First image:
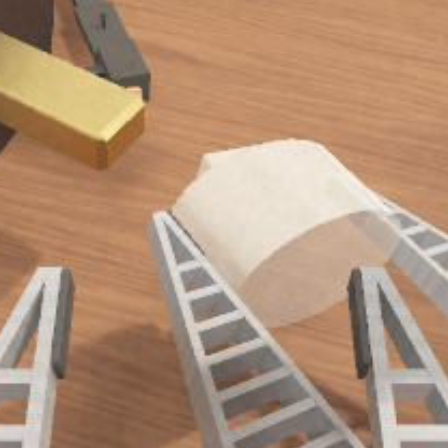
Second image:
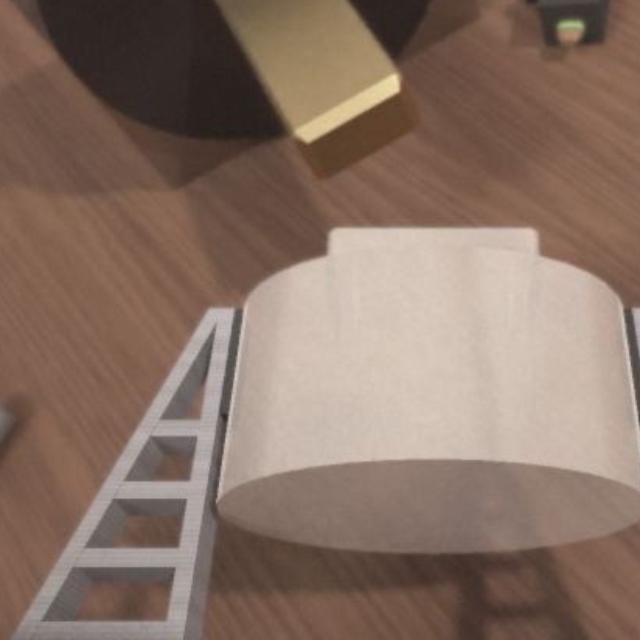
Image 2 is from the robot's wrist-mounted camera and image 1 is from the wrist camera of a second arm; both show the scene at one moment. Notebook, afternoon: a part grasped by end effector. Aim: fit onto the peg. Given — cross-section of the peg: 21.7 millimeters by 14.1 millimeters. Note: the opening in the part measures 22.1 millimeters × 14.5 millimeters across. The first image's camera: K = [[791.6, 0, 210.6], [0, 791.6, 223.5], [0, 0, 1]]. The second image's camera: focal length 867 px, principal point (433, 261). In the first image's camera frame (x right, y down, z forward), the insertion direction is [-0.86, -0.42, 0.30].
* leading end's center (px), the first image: (236, 178)
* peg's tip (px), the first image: (126, 136)
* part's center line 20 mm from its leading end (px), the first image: (282, 228)
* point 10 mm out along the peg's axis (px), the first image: (156, 150)
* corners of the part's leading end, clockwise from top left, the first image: (202, 153), (290, 138), (266, 200), (181, 219)
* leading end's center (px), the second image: (433, 269)
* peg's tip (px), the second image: (363, 136)
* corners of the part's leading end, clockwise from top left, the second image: (327, 226), (539, 226), (525, 306), (341, 306)
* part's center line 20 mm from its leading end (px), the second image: (433, 397)
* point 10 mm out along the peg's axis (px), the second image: (386, 172)
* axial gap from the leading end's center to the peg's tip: 35.9 mm
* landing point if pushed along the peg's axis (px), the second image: (341, 119)
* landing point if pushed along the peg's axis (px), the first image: (121, 124)

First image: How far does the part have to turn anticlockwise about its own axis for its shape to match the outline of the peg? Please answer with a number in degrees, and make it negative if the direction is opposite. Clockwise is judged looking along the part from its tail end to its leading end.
+15

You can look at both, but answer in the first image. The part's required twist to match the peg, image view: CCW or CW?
CCW

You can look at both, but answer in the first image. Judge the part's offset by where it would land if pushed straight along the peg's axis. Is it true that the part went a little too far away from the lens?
No

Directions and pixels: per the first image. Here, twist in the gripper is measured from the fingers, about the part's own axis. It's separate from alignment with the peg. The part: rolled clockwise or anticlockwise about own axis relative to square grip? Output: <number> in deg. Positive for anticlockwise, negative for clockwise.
0

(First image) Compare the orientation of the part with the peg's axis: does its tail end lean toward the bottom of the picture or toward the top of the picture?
down

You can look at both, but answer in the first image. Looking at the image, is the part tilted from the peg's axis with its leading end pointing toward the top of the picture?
yes

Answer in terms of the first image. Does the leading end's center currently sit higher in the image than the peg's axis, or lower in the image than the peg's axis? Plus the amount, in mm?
2.4 mm higher

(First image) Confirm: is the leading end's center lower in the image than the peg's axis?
no

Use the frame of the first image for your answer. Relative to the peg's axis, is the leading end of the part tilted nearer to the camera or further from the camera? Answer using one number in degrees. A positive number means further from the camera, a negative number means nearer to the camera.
+19
